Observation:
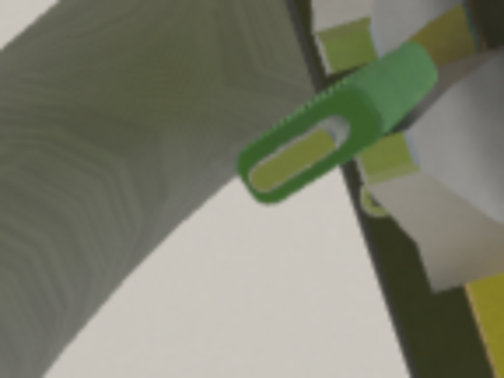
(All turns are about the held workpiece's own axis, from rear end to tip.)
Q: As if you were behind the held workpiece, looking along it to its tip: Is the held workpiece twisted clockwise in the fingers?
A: yes
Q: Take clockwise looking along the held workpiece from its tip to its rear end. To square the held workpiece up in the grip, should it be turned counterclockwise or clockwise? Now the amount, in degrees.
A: clockwise, 14.7°
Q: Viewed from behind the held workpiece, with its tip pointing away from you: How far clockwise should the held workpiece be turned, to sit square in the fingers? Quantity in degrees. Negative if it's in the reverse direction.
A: -14.7
